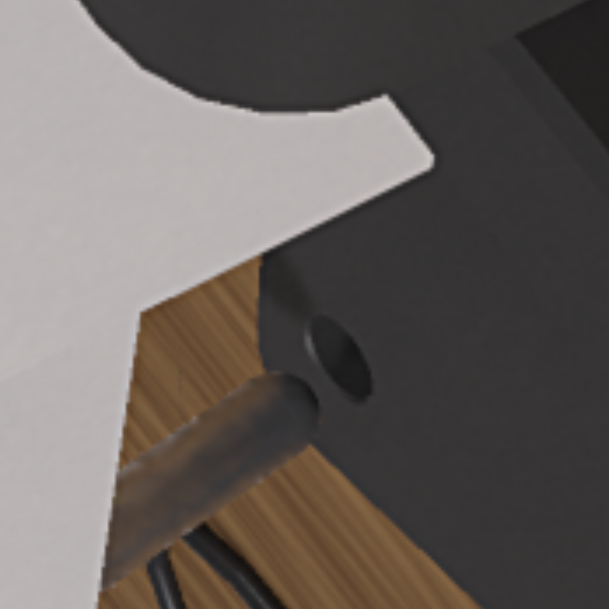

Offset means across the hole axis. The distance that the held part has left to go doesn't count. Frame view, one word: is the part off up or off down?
down

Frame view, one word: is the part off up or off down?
down

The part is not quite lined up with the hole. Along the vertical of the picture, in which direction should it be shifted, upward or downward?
Upward

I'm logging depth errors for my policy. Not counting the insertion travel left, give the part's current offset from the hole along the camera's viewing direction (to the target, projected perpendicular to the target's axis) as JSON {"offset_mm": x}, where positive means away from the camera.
{"offset_mm": -2}

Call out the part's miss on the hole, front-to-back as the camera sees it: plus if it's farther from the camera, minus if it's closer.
-2 mm

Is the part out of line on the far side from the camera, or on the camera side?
On the camera side, 2 mm.
